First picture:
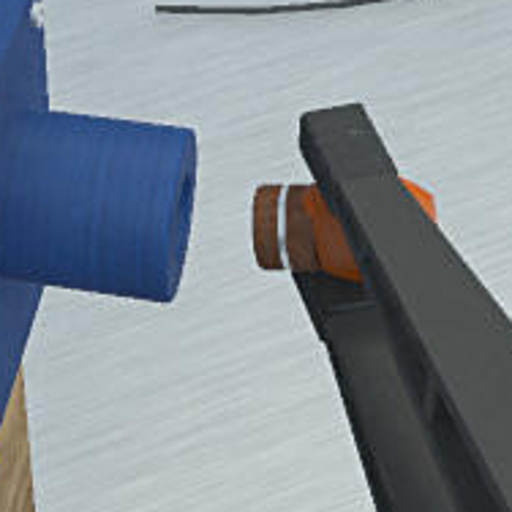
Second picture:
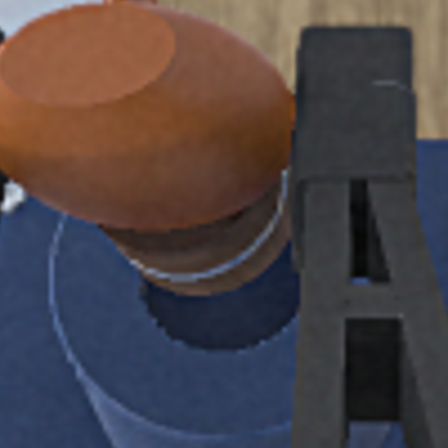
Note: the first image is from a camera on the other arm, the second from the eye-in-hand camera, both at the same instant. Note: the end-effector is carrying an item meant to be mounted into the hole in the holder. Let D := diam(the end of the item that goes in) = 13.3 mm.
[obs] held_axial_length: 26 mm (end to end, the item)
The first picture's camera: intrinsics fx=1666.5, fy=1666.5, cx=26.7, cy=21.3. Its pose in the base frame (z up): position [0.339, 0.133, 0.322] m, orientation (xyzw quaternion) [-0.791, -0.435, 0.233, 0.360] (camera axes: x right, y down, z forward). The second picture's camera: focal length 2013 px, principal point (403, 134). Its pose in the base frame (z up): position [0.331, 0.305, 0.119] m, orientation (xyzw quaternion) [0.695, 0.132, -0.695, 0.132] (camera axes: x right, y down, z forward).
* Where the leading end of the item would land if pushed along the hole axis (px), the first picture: (182, 216)
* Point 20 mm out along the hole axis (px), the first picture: (311, 234)
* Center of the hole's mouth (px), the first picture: (182, 216)
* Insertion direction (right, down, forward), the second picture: [0.00, 0.40, 0.92]
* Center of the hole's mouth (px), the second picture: (225, 267)
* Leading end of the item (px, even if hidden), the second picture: (211, 210)
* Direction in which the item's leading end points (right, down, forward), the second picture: [0.20, 0.39, 0.90]
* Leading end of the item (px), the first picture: (260, 227)
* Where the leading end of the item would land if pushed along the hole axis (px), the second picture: (225, 267)
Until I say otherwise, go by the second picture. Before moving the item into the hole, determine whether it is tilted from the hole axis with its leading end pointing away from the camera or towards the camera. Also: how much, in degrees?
3.3° towards
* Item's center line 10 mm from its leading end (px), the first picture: (325, 226)
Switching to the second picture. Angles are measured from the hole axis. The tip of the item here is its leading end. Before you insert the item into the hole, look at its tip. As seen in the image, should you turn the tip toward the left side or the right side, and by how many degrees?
The left side, 11.3 degrees
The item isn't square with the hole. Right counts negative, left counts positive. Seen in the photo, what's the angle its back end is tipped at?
11.3°
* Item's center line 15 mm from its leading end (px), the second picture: (145, 127)
